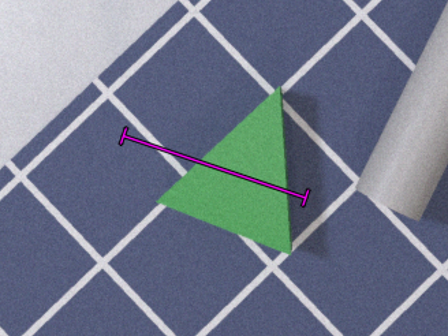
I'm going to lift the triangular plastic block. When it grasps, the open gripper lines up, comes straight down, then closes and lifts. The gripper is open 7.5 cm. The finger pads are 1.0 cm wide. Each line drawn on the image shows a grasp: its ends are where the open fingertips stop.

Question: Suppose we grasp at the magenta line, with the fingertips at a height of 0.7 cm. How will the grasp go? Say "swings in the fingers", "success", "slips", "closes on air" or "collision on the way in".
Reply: success
